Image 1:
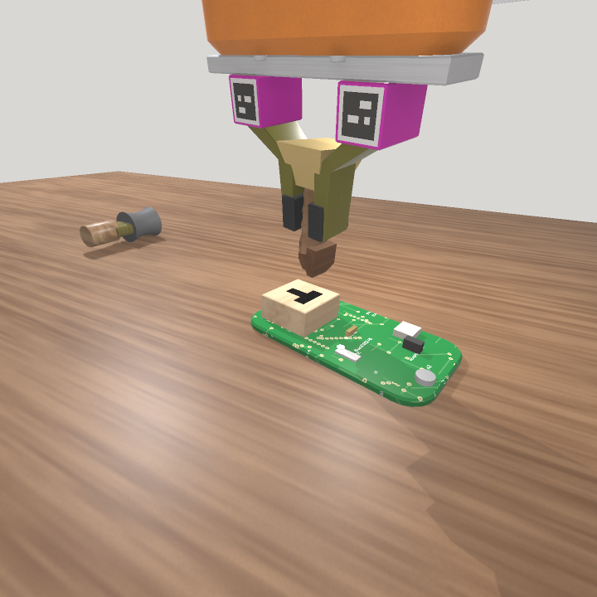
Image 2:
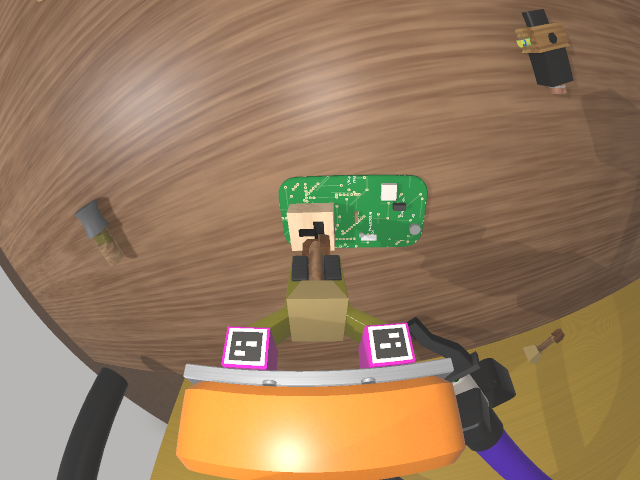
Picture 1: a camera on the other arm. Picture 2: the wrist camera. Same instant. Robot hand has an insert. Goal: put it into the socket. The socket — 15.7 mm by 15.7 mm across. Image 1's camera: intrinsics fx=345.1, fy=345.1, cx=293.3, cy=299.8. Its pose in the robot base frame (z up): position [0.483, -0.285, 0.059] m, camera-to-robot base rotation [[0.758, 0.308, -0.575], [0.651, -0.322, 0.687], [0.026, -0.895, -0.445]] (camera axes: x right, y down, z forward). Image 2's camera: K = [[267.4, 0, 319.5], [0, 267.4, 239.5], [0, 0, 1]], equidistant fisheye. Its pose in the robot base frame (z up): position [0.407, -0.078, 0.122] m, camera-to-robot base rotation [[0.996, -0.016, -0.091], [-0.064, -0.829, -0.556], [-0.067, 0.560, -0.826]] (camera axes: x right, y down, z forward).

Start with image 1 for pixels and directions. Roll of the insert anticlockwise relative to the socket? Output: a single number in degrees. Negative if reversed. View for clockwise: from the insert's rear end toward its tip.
-4

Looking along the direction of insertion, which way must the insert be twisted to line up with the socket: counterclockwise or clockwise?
counterclockwise

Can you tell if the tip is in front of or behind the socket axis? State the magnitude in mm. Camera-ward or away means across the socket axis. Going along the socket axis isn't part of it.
0 mm

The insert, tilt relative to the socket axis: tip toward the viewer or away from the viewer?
away

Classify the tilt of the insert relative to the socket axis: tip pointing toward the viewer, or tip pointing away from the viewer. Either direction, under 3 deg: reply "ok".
away

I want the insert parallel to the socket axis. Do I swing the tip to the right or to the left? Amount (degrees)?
2 deg right

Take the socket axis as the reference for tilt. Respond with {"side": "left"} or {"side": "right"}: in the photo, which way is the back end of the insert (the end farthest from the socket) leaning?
{"side": "right"}
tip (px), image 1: (311, 271)
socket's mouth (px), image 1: (301, 294)
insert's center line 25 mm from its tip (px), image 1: (316, 220)
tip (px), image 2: (315, 240)
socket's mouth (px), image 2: (311, 232)
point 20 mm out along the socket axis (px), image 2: (308, 252)
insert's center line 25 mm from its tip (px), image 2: (316, 271)
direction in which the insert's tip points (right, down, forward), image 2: [-0.02, -0.60, 0.80]
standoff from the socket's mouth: 12 mm
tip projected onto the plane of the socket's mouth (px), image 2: (317, 229)
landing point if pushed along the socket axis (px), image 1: (310, 294)
